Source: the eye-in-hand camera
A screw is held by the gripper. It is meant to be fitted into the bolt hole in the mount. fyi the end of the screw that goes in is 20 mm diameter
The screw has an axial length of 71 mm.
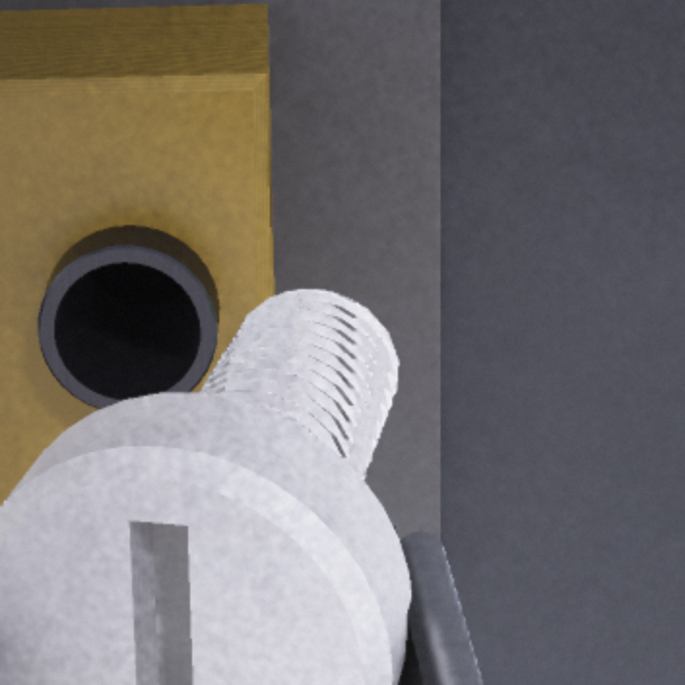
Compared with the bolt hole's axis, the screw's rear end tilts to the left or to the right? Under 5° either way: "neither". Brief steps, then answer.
Tip at (315, 365)
50 mm back along its center line: (219, 555)
If it were straight, that would be at (326, 565)
The difference has a component of 106.9 px to the left
At about 10.77 px/mm, that's 106.9 / 10.77 = 9.9 mm
Its rear end leans asin(9.9 / 50) = 11° that way, so its tip points to the right
Final answer: Left
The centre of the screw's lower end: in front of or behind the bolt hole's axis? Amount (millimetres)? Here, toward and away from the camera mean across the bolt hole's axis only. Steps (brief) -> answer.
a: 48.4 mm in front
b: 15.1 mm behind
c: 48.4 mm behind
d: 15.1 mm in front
Tip at (315, 365), bolt hole at (127, 332)
Gap along the axis ≈ 44.5 mm
Pushed straight in, it lands at (309, 245)
Its miss has a component of 102.1 px toward the viewer
Scale that way ≈ 6.78 px/mm
Offset = 102.1 / 6.78 = 15.1 mm
Final answer: d
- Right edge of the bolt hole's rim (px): (200, 338)
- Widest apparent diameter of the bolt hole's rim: 147 px
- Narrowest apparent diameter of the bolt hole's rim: 137 px
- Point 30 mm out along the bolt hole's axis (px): (110, 416)
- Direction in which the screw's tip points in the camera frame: [0.29, -0.26, 0.92]
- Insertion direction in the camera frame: [0.09, -0.27, 0.96]
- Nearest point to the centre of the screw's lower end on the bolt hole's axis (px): (101, 464)
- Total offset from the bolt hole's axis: 28.5 mm
